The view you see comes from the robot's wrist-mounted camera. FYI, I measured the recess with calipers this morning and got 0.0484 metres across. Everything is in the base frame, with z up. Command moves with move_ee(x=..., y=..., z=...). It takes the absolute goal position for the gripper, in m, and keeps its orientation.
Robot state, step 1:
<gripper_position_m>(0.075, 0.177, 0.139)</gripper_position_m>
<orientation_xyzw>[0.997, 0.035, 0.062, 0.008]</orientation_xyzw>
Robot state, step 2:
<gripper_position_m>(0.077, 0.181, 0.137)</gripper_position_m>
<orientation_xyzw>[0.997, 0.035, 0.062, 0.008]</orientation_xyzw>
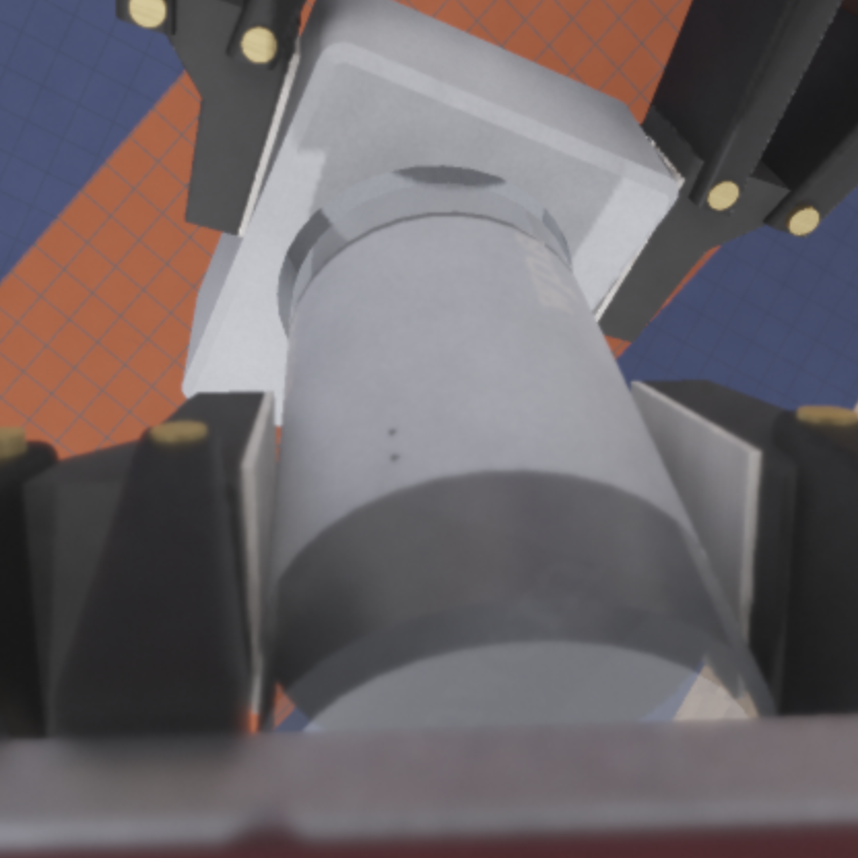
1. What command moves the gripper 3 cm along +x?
move_ee(x=0.107, y=0.181, z=0.137)
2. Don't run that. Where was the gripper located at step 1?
(0.075, 0.177, 0.139)
